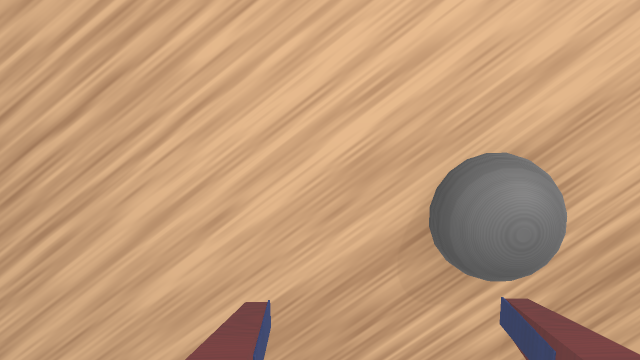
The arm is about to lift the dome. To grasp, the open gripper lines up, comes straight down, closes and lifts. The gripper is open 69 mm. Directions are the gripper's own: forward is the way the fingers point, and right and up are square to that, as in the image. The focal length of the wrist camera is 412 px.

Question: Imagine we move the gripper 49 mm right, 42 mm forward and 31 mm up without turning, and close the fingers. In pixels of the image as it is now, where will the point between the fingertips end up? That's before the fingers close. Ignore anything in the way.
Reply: (497, 182)

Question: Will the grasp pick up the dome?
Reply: No.

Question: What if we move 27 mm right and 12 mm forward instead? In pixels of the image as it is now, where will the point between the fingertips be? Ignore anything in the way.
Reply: (461, 292)

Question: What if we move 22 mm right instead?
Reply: (458, 310)

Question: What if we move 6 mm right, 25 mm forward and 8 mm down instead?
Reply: (390, 298)

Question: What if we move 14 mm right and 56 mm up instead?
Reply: (439, 122)

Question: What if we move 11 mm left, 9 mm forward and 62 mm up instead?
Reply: (345, 102)
